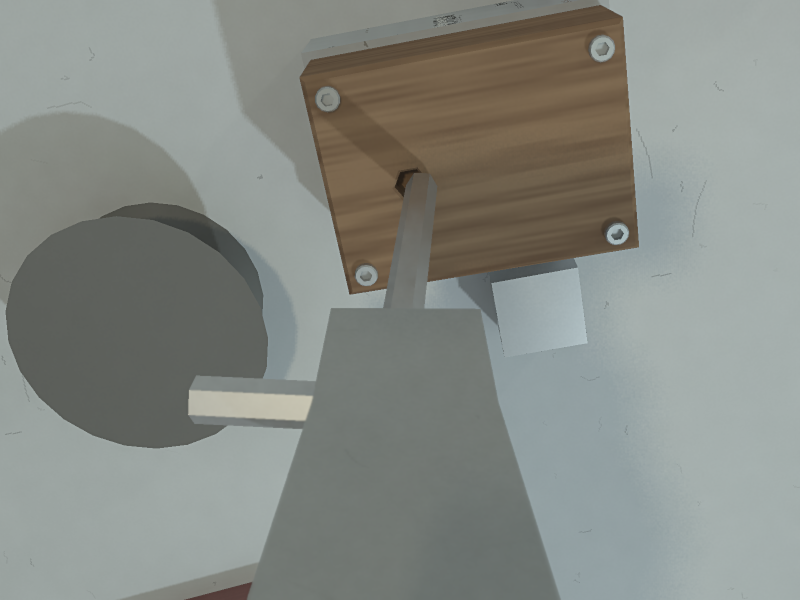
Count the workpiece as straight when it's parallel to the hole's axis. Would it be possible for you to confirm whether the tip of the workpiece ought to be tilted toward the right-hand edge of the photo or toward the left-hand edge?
It ought to be tilted toward the left-hand edge.

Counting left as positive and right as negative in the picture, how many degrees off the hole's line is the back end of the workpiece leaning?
4°

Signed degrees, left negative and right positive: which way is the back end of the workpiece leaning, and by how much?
-4°

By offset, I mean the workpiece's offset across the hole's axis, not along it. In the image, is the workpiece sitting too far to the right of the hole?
Yes

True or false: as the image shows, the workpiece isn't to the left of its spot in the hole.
True

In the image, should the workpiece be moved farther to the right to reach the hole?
No

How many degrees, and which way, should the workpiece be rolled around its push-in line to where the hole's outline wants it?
11° counterclockwise.

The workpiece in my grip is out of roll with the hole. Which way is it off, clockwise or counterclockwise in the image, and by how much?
Clockwise, by 11°.

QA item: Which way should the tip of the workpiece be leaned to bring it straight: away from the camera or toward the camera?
The tip should be leaned 6° away from the camera.

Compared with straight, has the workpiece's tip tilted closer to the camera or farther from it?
Closer to the camera.
